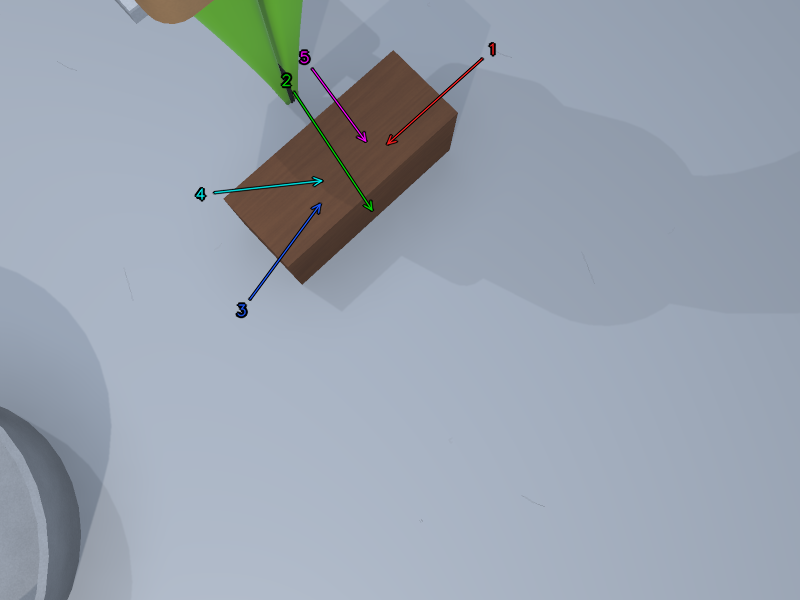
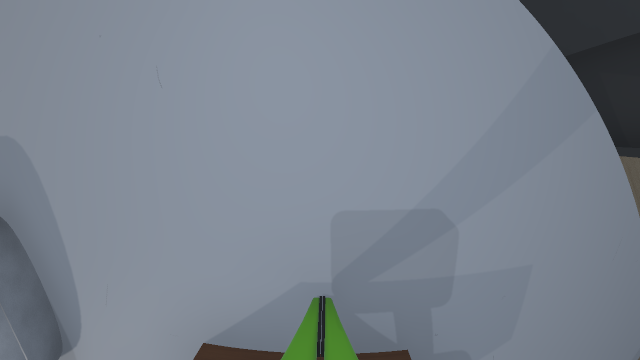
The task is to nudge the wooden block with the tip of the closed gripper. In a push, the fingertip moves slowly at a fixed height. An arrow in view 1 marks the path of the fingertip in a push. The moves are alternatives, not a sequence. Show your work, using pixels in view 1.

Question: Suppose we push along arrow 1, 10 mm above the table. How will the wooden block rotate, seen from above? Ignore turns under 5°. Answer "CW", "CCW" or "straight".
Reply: Center of mass: (345, 172)
Path: (482, 58) to (387, 143)
The line of the push goes through the center of mass.
That leaves almost no lever to turn it.
Answer: straight

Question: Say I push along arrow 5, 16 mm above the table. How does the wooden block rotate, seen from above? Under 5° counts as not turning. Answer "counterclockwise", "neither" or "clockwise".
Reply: Center of mass: (345, 172)
Path: (312, 68) to (365, 141)
Looking along the push, its line passes 18 mm left of the center of mass.
Pushing on the left turns it clockwise.
Answer: clockwise
